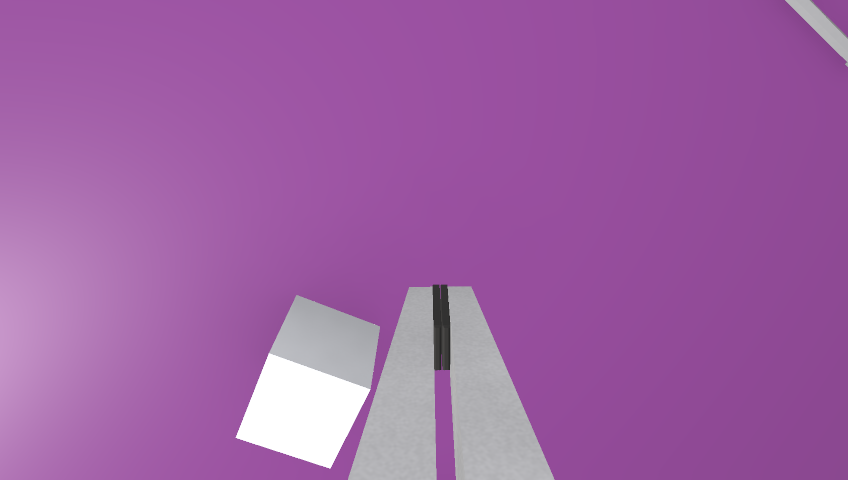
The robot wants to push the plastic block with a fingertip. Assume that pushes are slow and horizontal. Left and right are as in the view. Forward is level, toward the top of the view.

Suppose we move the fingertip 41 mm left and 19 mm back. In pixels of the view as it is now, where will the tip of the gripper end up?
(289, 363)

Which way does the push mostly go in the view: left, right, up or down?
left

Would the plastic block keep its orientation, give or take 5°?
No.
